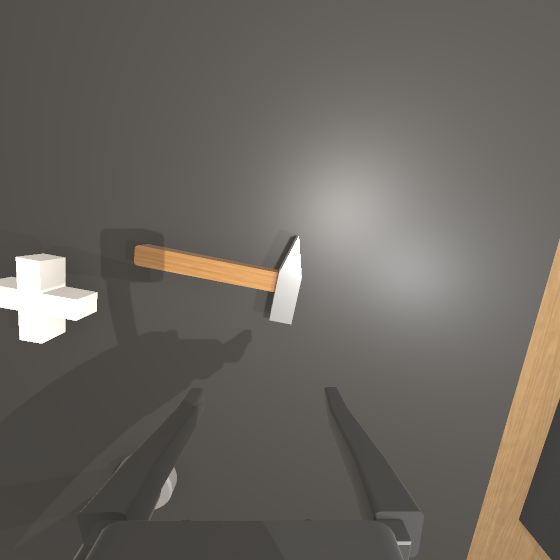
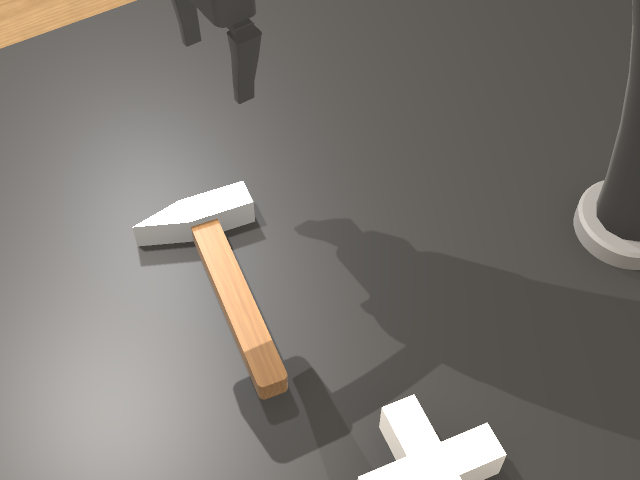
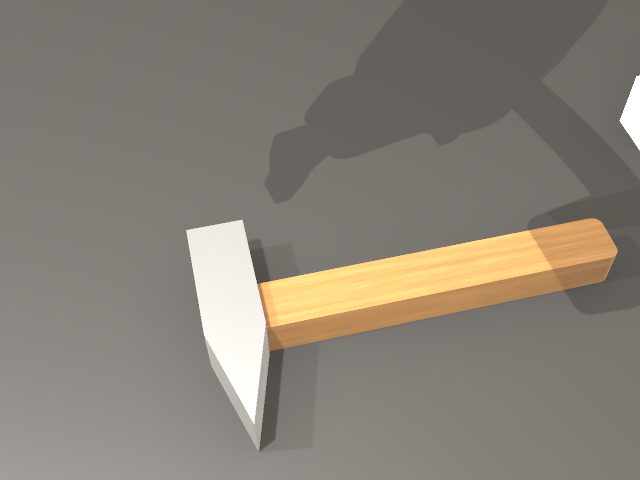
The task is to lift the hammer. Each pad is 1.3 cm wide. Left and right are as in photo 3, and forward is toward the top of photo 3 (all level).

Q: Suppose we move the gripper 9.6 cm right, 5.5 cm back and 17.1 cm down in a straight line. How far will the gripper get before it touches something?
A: All the way
